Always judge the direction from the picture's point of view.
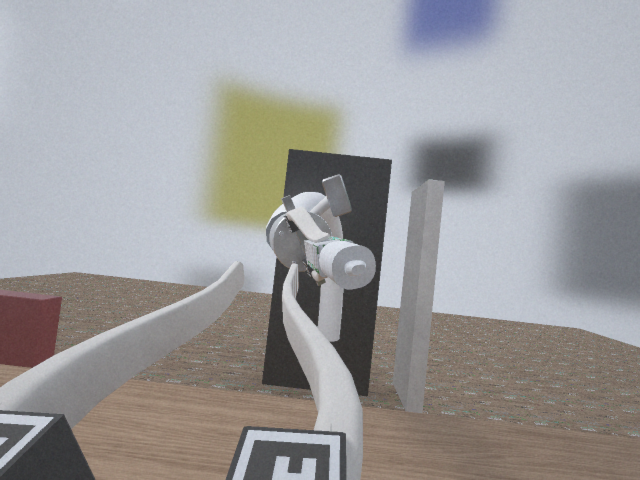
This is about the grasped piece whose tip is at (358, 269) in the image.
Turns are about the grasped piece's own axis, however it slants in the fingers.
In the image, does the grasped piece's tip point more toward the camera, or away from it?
toward

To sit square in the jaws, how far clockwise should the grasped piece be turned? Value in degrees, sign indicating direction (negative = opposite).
-15.2

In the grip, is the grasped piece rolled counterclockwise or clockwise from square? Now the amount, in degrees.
clockwise, 15.2°
